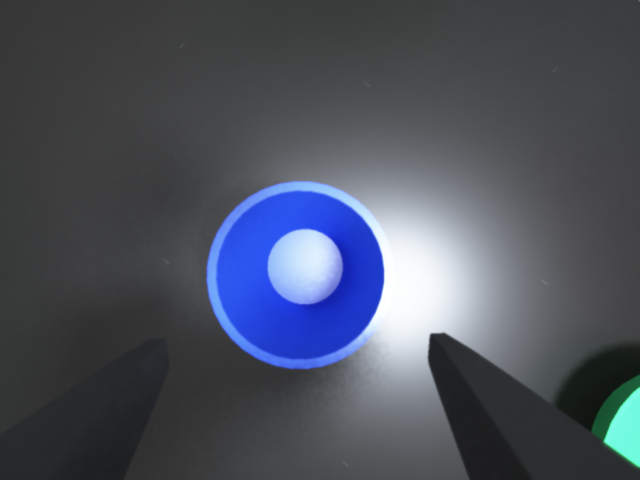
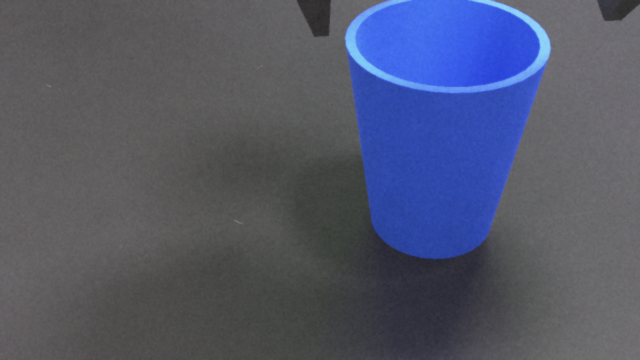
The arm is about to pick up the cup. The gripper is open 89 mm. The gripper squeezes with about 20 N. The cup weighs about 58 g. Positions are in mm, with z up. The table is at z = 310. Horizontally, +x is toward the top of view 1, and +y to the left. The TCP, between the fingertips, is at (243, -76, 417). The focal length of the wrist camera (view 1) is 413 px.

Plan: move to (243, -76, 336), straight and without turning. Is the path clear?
Yes

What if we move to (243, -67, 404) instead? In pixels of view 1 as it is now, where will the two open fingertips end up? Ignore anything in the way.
(157, 343) and (394, 337)

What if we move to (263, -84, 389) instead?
(211, 286) and (427, 282)
